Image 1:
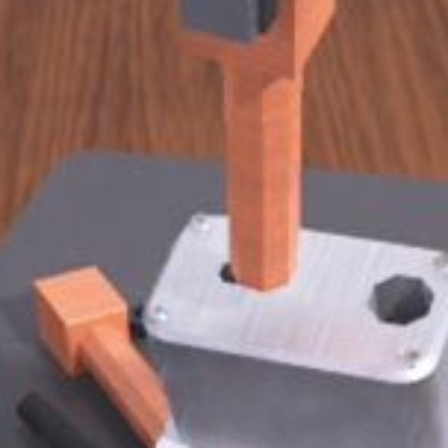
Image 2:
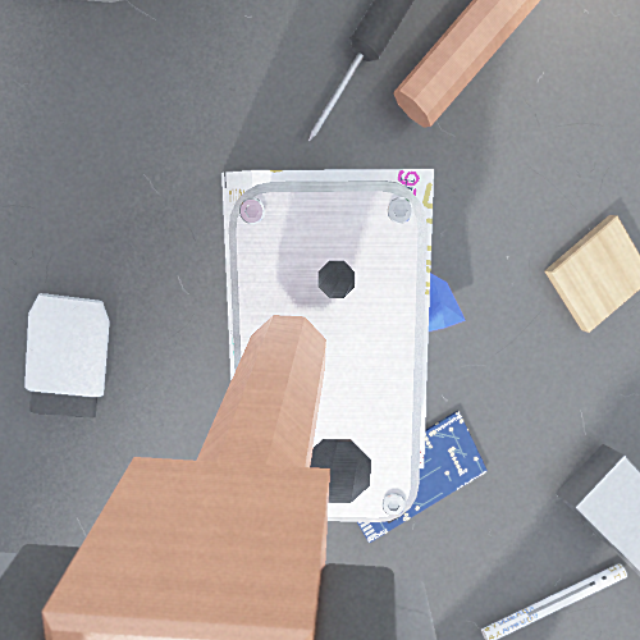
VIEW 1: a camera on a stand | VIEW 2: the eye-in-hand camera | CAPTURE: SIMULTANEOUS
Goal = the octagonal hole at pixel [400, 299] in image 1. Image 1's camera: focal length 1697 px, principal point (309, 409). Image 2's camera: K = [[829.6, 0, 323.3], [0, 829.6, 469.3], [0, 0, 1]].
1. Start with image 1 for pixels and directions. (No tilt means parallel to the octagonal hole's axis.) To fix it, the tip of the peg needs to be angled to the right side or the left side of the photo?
It needs to be angled to the right side.
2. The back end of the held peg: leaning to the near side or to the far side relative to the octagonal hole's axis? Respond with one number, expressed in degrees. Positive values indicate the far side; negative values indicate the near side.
-1.5
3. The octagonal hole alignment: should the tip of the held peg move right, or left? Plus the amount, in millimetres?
30.1 mm right
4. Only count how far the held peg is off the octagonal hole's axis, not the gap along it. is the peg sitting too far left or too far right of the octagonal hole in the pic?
too far left
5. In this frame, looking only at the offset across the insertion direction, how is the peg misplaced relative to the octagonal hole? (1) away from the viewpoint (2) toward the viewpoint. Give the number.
1
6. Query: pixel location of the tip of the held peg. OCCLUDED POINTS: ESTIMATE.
(263, 266)
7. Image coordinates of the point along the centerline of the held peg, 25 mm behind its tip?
(263, 191)
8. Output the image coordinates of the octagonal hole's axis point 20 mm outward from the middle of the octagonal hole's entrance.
(394, 242)
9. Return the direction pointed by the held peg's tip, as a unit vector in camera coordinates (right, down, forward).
[-0.02, 0.59, 0.81]
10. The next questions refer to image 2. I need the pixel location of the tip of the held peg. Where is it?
(288, 352)
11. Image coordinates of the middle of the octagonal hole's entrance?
(336, 471)
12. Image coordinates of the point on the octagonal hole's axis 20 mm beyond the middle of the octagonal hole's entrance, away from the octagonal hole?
(329, 504)
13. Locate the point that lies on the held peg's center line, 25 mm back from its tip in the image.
(274, 400)
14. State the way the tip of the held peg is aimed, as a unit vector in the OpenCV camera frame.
[0.05, -0.45, 0.89]
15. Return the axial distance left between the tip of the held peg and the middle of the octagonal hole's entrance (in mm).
14.1
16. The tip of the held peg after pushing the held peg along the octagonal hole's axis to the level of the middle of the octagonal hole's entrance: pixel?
(296, 339)
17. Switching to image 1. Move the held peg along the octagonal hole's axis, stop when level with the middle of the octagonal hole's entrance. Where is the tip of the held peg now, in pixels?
(271, 306)
